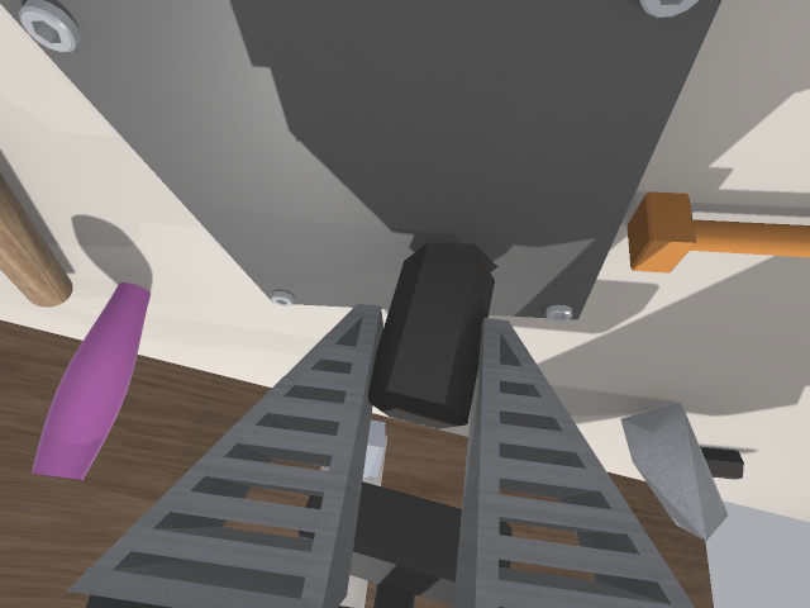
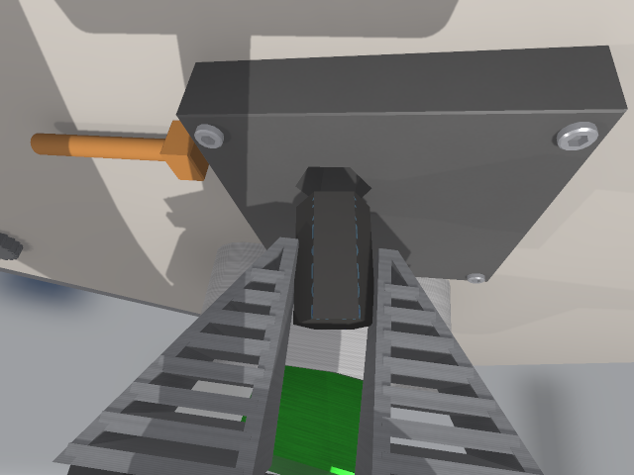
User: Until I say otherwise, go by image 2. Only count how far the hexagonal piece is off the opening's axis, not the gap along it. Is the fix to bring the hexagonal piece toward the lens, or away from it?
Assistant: Toward the lens, 4 mm.
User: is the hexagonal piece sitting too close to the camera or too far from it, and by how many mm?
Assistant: too far from the camera, 4 mm
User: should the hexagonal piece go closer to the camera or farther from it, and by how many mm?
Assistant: closer to the camera, 4 mm
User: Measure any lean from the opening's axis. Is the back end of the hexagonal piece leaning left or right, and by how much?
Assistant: Right, 7°
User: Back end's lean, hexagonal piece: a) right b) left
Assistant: a
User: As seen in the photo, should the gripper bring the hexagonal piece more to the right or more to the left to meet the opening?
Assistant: It should bring it more to the left.
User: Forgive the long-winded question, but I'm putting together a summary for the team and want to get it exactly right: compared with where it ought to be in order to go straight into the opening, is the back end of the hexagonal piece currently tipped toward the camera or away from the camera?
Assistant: Away
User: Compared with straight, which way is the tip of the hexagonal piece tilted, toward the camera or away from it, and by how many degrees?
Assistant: Toward the camera, 3°
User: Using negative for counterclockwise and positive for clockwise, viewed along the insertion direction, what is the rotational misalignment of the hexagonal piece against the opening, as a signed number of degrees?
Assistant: +8°
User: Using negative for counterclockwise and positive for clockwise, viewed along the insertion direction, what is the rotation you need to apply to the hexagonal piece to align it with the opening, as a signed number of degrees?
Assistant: -8°
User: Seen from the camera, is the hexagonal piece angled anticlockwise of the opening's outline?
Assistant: No
